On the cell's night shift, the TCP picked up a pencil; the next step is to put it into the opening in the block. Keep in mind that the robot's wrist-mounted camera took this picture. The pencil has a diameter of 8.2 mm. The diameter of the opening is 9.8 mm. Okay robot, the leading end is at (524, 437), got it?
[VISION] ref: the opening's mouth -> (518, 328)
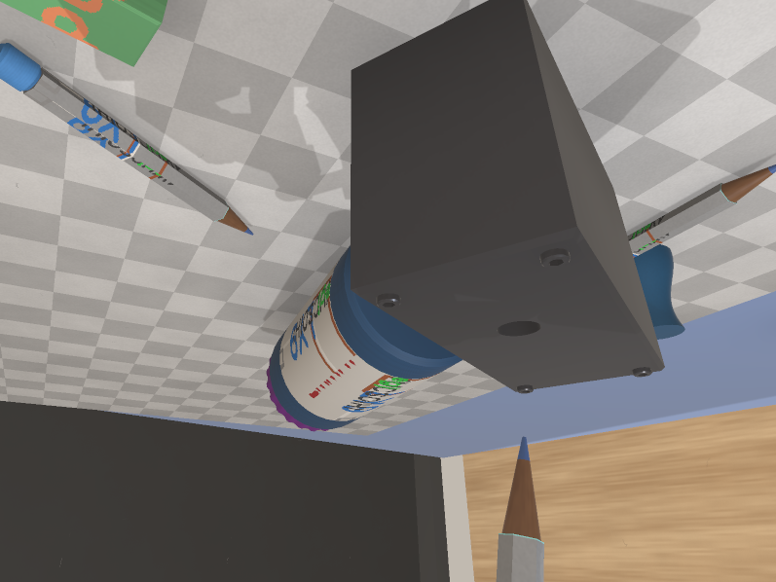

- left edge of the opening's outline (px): (496, 330)
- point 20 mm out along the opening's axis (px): (533, 419)
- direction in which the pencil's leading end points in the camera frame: [0.19, -0.83, 0.53]
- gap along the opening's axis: 23.9 mm
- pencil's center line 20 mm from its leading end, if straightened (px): (541, 550)
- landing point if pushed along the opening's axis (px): (507, 325)

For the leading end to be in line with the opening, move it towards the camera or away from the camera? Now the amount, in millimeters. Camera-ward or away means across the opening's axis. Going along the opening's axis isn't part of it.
away, 2.8 mm

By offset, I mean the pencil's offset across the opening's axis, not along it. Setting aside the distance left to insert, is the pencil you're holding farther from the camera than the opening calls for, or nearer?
Nearer

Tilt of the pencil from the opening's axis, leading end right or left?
right

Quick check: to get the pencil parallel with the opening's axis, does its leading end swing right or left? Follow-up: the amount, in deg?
left, 10.0°

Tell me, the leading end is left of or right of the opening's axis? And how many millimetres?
left, 2.3 mm

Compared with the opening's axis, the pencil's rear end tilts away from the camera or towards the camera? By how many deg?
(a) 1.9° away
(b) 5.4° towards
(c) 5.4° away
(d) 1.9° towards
b
